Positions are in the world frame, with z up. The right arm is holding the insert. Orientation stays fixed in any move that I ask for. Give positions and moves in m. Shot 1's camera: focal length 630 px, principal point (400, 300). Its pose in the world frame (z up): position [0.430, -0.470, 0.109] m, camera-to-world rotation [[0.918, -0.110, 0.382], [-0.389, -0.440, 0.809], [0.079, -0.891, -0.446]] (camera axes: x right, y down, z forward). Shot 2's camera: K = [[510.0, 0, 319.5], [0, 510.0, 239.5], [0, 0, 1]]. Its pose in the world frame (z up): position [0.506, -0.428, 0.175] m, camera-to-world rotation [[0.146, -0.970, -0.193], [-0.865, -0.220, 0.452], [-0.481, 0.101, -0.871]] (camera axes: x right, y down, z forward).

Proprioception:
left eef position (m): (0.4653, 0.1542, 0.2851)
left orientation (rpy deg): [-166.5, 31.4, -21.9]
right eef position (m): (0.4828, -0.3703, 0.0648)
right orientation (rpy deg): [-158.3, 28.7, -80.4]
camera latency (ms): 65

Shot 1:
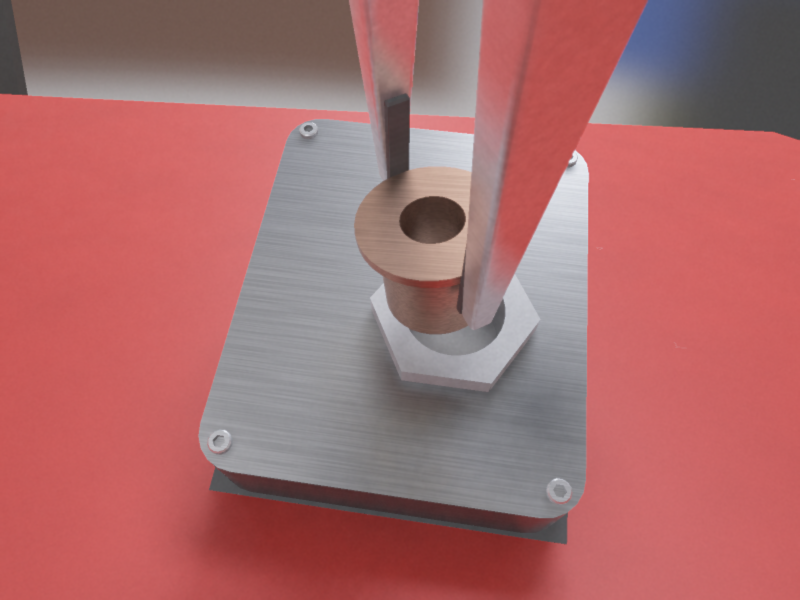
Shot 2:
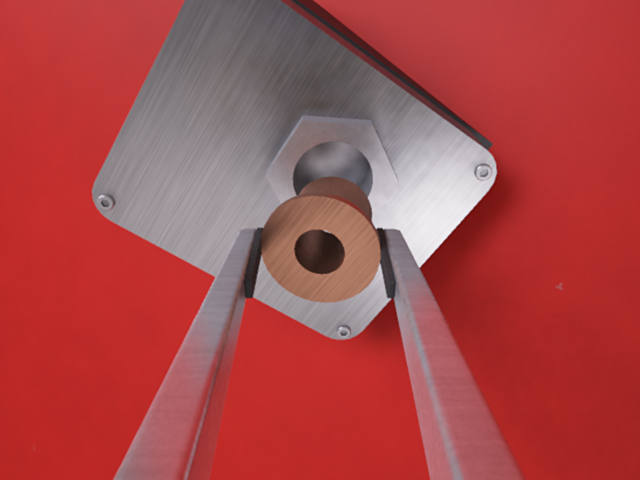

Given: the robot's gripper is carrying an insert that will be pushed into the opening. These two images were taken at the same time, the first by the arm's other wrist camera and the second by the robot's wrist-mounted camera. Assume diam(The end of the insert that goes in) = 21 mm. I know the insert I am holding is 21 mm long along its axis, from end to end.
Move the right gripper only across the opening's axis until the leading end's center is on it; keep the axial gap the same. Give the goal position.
(0.4875, -0.3705, 0.0664)
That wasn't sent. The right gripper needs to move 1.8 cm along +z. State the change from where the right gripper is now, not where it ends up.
(0.0000, 0.0000, 0.0180)
